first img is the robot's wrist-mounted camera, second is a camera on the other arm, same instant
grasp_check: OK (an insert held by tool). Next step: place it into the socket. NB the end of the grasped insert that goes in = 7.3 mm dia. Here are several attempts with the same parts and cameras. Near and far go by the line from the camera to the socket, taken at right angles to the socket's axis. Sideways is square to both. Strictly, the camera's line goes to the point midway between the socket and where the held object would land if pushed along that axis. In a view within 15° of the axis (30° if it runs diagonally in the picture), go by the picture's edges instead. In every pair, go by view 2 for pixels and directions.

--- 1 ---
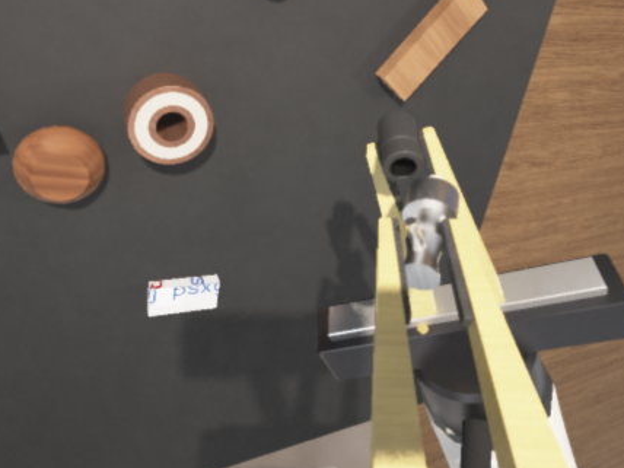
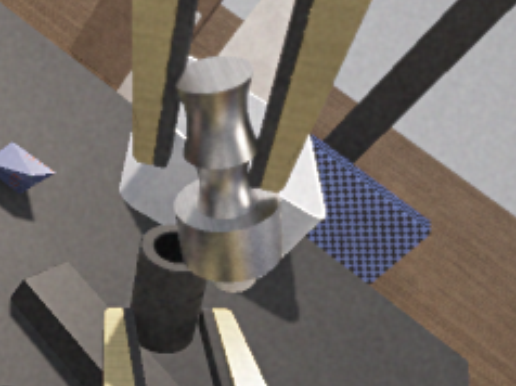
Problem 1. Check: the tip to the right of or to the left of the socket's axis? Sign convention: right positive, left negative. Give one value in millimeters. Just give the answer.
11

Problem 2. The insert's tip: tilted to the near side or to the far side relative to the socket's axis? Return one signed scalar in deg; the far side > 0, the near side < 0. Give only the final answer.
-1
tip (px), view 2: (234, 278)
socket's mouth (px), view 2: (176, 247)

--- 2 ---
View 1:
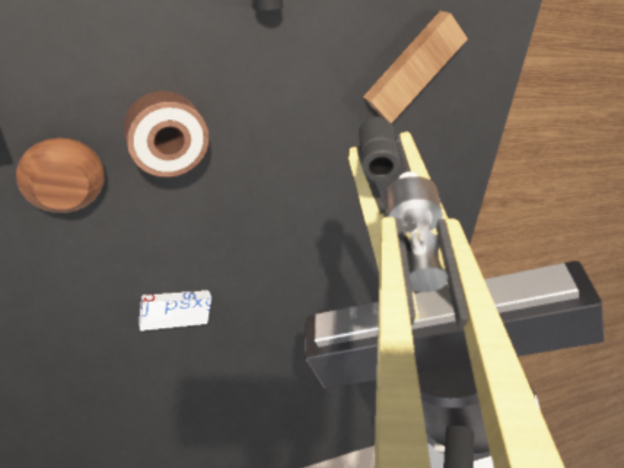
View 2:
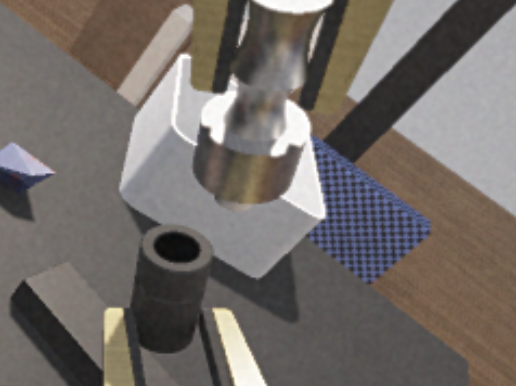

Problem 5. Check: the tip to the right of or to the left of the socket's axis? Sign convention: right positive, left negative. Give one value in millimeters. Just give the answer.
8

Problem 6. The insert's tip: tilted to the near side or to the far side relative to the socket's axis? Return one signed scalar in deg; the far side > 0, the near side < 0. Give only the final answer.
5
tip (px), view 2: (234, 197)
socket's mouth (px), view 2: (176, 247)

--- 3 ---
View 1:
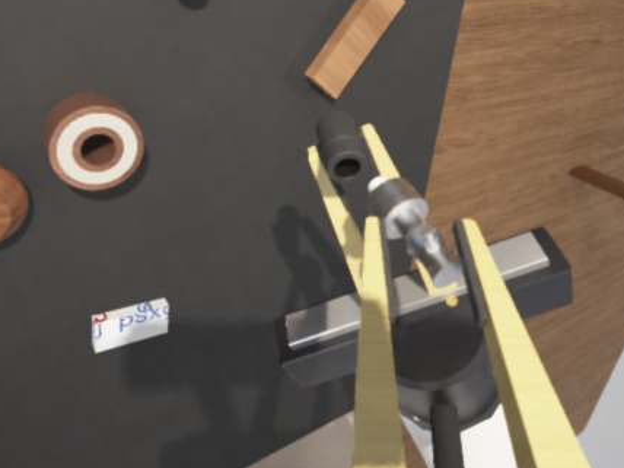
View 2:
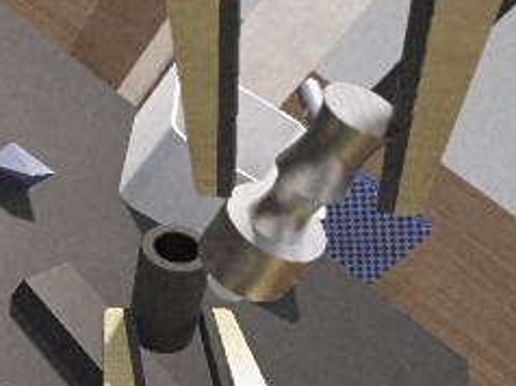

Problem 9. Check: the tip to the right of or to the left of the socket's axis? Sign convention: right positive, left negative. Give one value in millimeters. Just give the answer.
10

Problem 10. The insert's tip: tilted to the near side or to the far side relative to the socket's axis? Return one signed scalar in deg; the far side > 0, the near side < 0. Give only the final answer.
0
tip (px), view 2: (226, 284)
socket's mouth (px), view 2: (176, 247)

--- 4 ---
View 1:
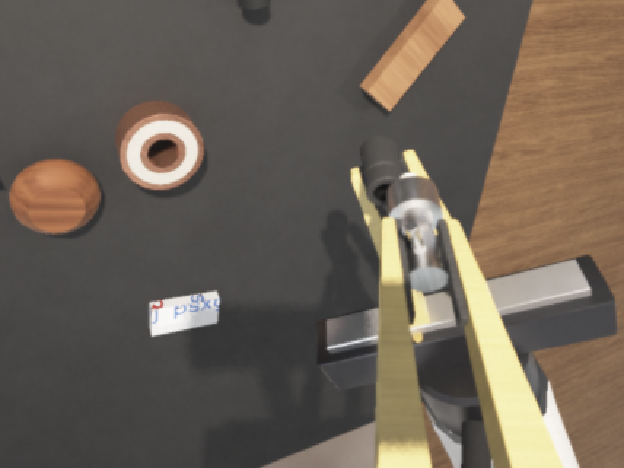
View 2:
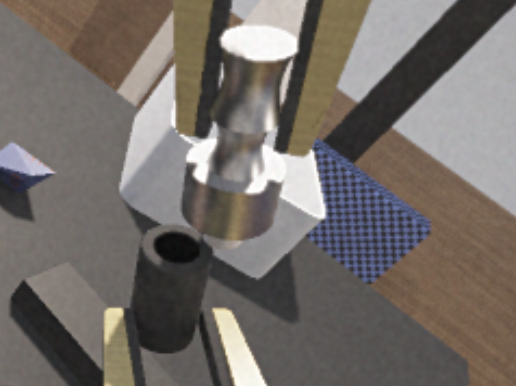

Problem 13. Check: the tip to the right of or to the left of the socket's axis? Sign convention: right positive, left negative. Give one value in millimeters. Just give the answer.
8

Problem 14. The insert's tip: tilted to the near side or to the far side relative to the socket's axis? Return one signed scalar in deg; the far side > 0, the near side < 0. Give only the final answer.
0
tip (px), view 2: (221, 237)
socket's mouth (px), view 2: (176, 247)
